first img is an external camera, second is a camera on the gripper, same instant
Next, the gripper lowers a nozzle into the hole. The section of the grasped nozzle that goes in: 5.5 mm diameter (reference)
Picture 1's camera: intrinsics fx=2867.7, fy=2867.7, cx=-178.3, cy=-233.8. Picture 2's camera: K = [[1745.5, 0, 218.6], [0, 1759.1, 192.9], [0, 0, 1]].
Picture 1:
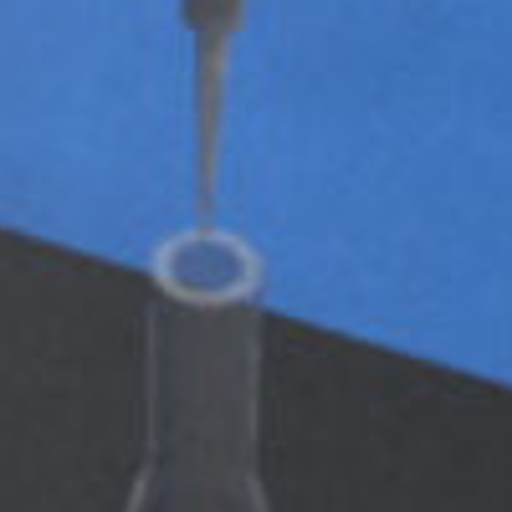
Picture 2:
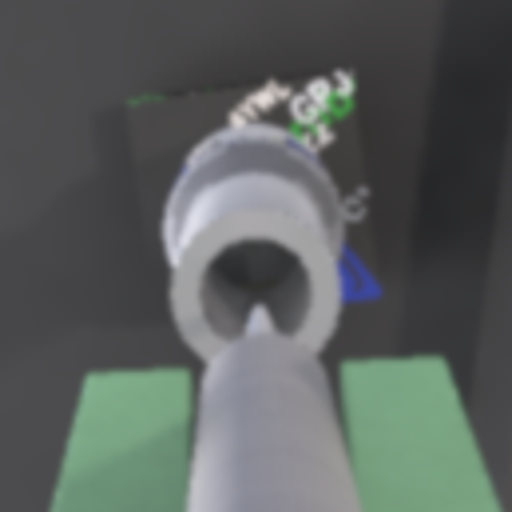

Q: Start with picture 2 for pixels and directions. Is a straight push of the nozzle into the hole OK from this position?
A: Yes. It's lined up and straight, so slide it straight in.
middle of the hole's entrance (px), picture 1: (205, 266)
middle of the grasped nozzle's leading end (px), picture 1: (202, 235)
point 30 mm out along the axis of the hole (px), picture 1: (210, 119)
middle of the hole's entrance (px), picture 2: (255, 293)
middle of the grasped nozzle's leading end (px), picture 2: (259, 311)
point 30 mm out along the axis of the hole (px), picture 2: (257, 344)
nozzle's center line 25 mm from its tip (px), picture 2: (262, 354)
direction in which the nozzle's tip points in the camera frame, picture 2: [0.01, -0.08, 1.00]
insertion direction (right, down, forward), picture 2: [0.02, -0.09, 1.00]
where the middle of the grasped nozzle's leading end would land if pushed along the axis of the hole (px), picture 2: (258, 300)
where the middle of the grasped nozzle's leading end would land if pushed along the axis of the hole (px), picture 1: (201, 267)
